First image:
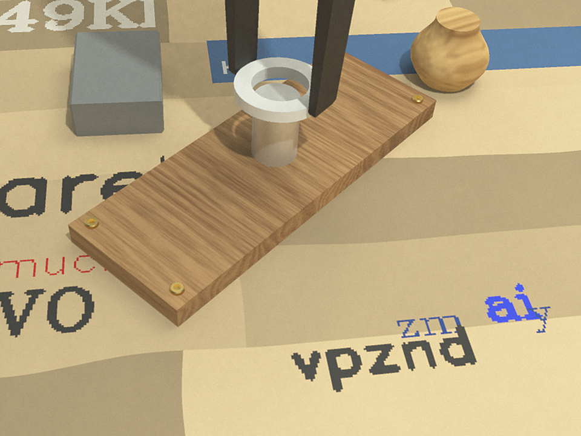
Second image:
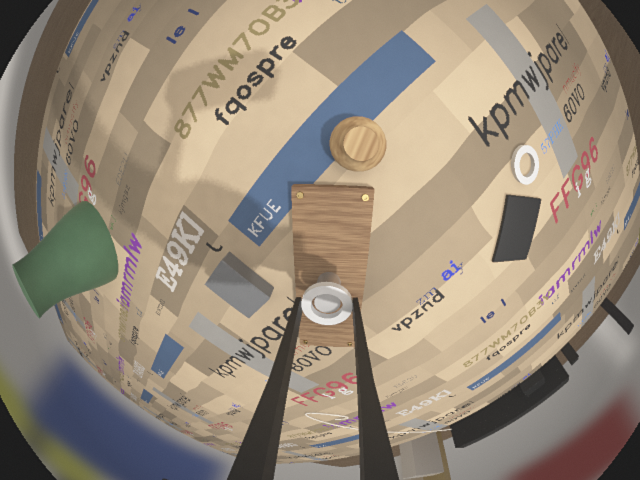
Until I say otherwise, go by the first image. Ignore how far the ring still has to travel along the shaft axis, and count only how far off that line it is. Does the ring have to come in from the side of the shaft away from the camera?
Yes
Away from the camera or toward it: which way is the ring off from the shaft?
away
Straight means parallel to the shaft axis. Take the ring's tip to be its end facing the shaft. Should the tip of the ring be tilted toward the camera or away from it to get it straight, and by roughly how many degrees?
Away from the camera, 2°
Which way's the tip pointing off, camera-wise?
Toward the camera.
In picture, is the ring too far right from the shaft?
Yes
